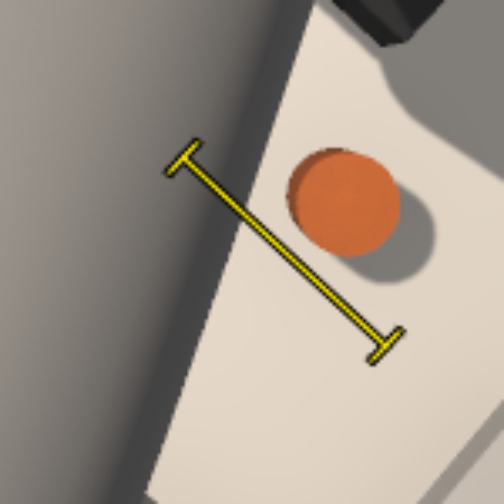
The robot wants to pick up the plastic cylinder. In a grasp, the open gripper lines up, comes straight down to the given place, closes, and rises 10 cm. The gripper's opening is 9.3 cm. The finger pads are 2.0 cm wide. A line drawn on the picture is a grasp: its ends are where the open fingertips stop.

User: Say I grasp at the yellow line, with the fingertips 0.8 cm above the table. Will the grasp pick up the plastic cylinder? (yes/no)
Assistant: no
